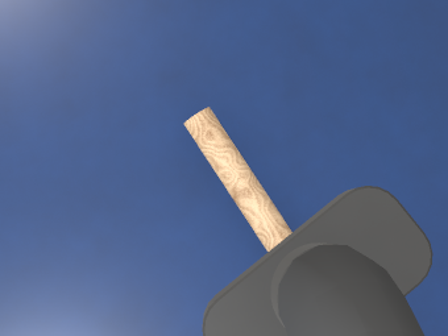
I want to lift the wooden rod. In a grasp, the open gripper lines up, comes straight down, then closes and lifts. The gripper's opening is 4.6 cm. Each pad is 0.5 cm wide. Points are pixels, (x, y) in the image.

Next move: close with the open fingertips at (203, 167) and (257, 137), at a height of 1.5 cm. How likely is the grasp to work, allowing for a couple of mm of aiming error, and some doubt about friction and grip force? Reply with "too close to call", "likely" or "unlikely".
too close to call
